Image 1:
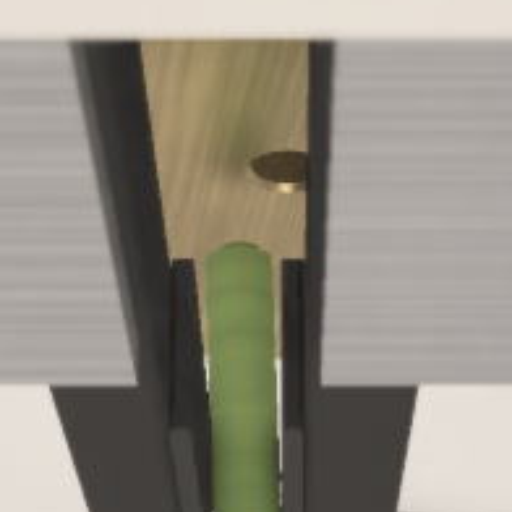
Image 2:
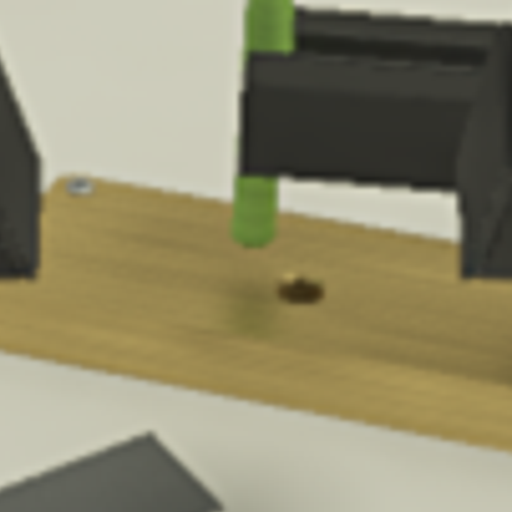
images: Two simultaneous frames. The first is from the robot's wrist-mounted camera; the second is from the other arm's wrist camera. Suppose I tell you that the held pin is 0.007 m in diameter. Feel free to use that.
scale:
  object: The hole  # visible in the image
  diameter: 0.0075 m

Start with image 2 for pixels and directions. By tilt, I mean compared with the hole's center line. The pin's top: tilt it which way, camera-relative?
Away from the camera.

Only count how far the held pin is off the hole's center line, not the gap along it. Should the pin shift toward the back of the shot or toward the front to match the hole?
Toward the front

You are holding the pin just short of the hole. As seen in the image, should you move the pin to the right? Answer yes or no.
Yes

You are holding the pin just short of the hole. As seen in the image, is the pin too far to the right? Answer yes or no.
No
